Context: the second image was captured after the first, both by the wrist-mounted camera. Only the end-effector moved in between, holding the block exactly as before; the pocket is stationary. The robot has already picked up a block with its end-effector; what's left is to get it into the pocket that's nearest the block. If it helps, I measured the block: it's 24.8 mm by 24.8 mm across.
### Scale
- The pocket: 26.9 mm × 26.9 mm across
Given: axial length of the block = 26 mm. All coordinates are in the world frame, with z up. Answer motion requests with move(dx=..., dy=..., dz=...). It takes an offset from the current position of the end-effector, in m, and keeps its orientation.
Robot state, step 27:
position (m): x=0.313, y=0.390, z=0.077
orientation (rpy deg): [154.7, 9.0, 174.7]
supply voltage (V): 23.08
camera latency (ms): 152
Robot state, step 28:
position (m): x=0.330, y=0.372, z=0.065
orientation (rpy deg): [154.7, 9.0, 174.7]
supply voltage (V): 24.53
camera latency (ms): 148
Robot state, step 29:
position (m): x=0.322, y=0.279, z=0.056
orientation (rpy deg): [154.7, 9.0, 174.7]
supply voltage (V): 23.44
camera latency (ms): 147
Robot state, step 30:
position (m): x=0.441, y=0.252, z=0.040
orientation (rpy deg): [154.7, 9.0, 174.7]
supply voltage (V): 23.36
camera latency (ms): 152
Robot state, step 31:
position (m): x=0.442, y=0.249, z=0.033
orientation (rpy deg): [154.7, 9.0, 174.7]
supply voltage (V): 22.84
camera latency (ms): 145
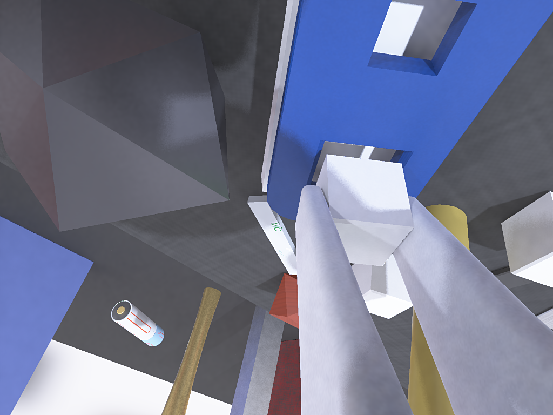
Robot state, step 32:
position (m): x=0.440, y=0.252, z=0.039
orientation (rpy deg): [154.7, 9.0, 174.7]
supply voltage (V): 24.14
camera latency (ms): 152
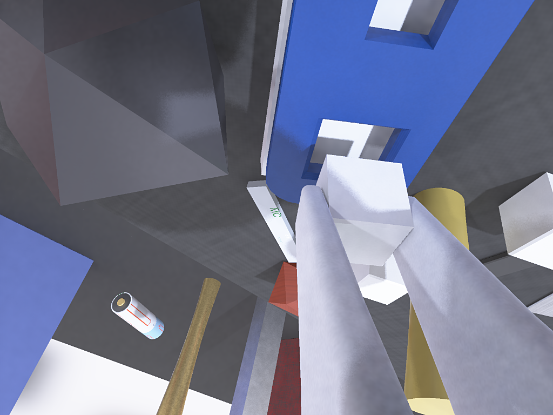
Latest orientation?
[154.7, 9.0, 174.7]
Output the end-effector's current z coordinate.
0.039 m
